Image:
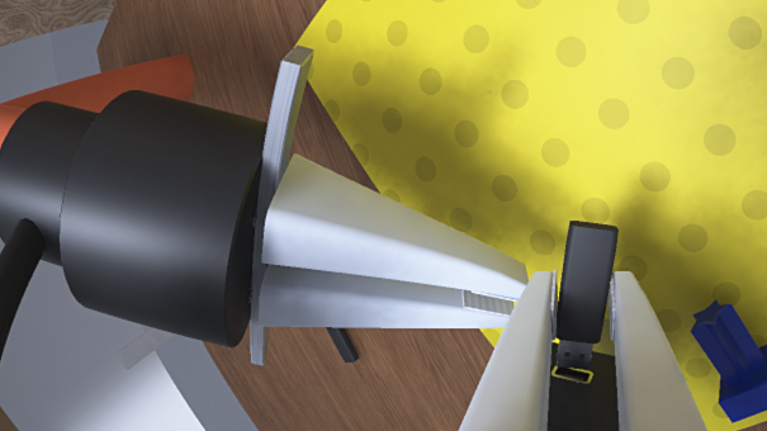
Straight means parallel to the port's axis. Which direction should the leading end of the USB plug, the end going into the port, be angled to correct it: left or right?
right

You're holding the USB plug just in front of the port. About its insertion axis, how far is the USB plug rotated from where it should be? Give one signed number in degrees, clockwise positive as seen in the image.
-16°

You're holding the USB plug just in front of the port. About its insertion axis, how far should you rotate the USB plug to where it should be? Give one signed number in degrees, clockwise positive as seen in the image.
+16°

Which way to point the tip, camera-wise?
Away from the camera.
